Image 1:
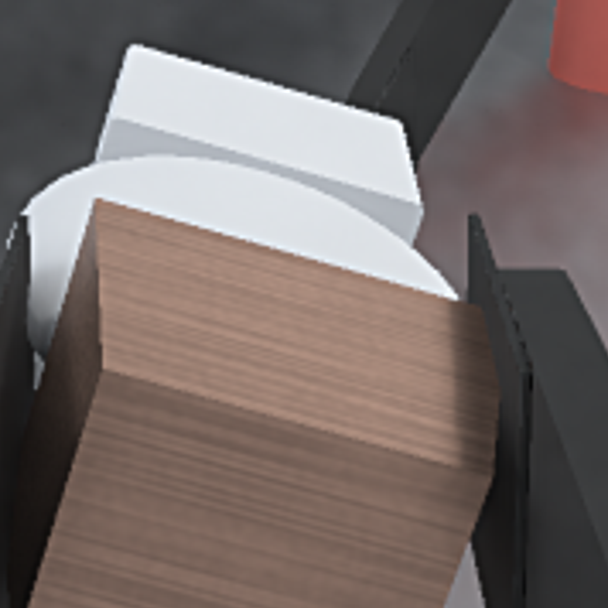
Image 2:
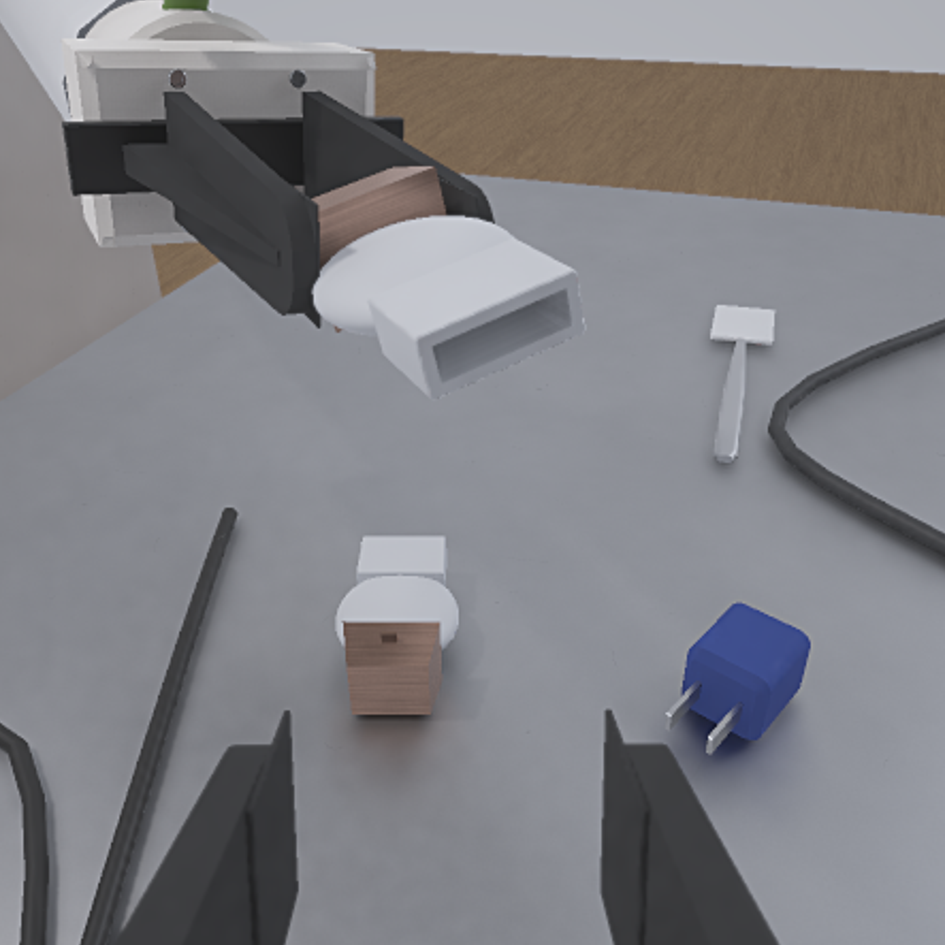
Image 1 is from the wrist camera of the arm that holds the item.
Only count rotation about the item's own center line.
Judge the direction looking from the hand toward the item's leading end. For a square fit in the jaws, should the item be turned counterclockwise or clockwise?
counterclockwise

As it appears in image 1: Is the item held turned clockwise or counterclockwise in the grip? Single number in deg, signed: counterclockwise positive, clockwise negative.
-17

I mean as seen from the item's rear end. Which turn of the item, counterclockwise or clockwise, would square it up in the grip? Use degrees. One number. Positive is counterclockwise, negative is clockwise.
17
